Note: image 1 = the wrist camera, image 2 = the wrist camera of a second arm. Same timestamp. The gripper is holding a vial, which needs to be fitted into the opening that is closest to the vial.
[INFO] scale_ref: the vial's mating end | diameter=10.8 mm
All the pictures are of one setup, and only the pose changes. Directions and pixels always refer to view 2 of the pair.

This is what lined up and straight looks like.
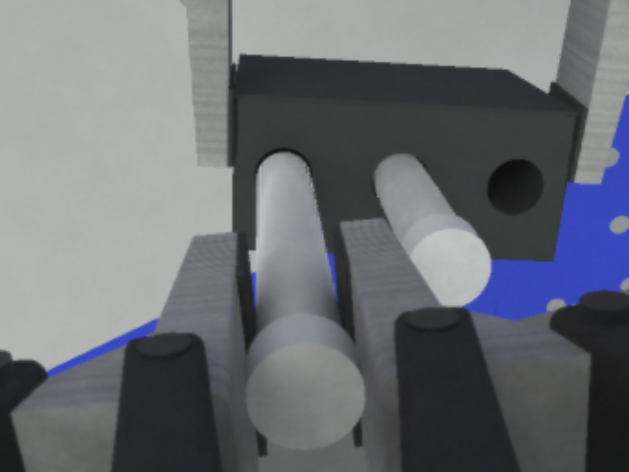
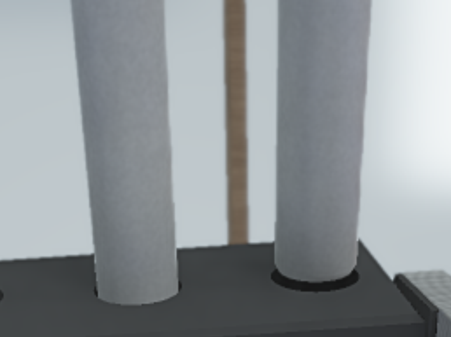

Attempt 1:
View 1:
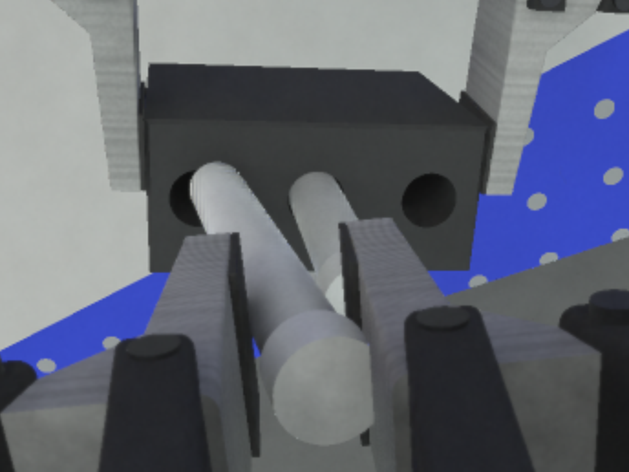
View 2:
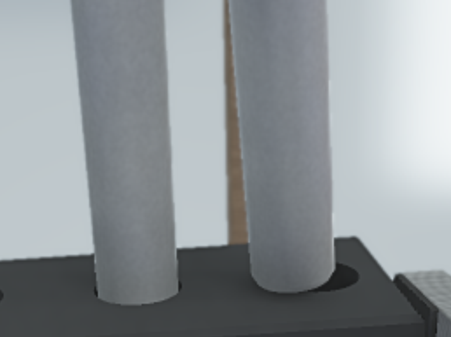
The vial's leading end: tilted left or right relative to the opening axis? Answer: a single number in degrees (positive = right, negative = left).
+4
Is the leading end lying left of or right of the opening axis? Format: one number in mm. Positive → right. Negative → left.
-3
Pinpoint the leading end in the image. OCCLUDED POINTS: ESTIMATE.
[293, 275]
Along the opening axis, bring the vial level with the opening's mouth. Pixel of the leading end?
[292, 284]
